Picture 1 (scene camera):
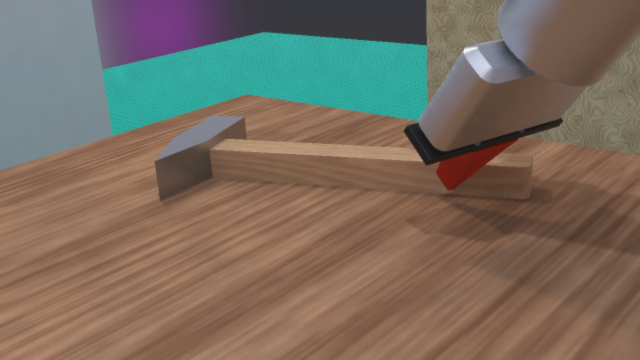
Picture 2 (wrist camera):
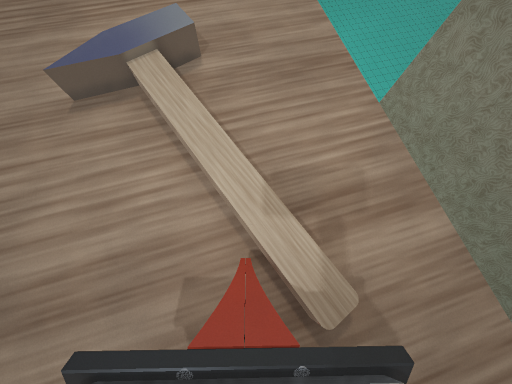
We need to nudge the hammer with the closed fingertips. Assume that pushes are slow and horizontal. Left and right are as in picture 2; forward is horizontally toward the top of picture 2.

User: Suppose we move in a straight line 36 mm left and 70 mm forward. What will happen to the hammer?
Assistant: It slides along with almost no turn.

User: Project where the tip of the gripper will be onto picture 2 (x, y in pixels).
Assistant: (193, 155)

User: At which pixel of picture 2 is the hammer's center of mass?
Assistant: (150, 62)
